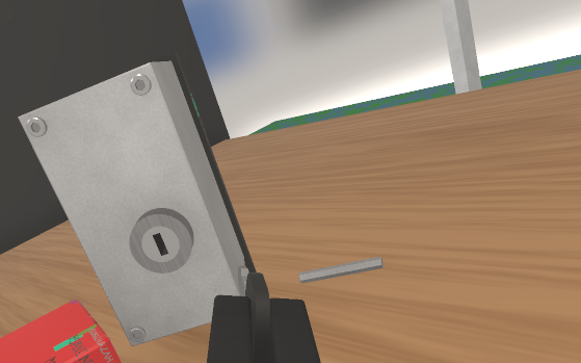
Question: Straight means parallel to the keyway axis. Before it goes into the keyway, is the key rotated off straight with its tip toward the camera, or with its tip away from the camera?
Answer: It's rotated with its tip away from the camera.
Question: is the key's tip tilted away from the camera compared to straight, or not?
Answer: yes
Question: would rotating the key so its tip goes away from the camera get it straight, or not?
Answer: no
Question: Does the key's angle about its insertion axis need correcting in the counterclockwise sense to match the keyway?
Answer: Yes.
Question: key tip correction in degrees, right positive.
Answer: 4
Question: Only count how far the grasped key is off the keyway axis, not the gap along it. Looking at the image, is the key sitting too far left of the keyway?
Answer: No
